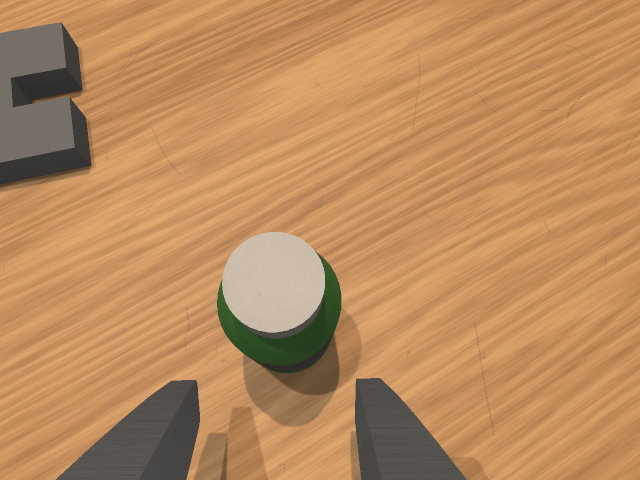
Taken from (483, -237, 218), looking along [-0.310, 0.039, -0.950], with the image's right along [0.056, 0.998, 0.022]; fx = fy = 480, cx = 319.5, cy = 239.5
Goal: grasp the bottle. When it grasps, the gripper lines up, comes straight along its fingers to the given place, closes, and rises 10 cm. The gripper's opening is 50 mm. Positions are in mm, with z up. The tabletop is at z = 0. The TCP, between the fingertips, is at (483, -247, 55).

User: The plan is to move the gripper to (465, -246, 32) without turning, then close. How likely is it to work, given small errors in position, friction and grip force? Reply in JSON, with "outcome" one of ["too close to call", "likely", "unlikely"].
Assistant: {"outcome": "too close to call"}

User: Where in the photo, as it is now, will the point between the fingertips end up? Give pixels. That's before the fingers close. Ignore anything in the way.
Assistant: (283, 349)

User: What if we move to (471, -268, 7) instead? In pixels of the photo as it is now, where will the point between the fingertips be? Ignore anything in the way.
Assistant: (232, 370)

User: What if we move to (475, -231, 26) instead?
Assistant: (323, 373)

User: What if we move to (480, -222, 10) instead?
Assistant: (345, 388)
